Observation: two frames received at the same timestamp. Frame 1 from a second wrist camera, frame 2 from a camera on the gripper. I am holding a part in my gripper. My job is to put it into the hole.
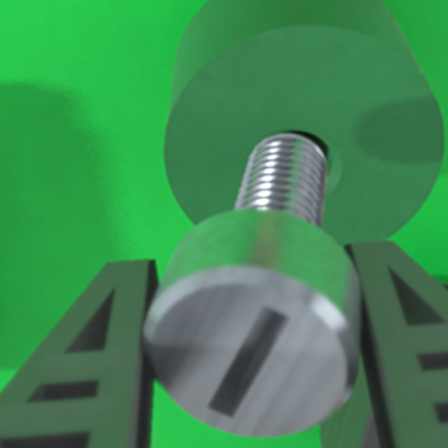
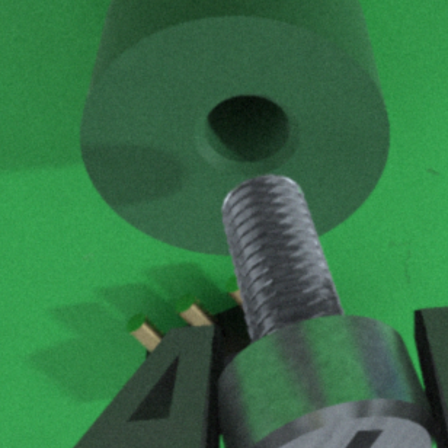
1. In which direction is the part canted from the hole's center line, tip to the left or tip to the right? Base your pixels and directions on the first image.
right

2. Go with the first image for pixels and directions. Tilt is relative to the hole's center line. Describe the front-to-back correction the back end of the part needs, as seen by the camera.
Leaning away from the camera

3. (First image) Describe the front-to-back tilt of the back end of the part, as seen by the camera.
Leaning toward the camera

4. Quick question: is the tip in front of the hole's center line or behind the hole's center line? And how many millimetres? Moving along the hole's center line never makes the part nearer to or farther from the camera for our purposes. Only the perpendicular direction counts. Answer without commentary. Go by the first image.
5.8 mm in front

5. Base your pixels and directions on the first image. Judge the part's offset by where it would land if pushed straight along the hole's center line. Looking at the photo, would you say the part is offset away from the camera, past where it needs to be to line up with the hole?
No
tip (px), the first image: (288, 166)
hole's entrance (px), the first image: (294, 168)
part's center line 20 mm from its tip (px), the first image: (271, 245)
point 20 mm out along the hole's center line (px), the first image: (306, 247)
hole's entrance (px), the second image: (247, 135)
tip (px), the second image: (261, 202)
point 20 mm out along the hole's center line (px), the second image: (249, 235)
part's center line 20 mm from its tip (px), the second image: (294, 315)
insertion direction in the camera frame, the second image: [-0.08, -0.62, 0.78]
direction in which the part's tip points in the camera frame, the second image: [-0.25, -0.64, 0.73]
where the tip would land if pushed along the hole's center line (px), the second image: (260, 164)
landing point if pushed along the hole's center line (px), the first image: (284, 138)

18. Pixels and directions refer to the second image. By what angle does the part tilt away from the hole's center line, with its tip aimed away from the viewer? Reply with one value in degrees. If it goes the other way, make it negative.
-2

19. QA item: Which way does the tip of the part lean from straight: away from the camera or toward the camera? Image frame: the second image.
The tip leans 2° toward the camera.

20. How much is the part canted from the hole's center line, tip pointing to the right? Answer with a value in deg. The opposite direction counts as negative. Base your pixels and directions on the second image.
-10

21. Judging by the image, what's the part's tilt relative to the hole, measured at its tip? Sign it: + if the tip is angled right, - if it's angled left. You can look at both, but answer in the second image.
-10°
